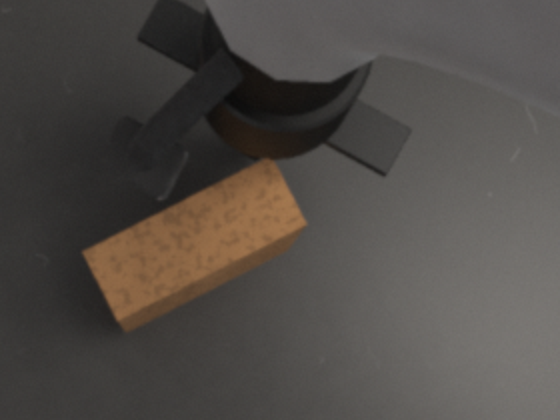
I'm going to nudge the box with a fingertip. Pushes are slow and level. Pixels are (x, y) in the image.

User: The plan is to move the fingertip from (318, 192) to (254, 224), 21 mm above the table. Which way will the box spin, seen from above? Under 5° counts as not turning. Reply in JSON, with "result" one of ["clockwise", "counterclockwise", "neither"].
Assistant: {"result": "neither"}
